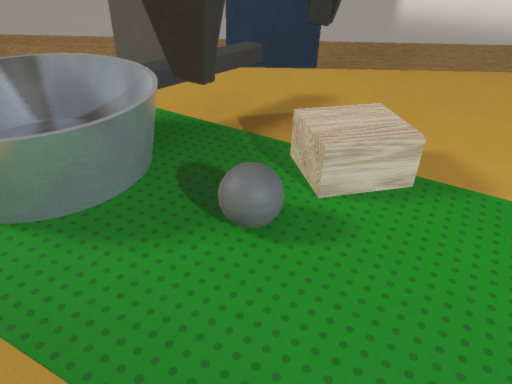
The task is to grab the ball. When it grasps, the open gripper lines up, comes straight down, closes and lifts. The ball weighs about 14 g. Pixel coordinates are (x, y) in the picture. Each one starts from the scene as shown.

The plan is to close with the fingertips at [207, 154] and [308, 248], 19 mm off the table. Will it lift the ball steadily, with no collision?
Yes.

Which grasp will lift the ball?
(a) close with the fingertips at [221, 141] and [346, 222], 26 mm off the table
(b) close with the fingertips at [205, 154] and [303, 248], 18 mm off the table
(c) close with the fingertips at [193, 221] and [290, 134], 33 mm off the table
(b)

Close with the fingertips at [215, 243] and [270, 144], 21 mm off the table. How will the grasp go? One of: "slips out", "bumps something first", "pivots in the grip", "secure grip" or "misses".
secure grip
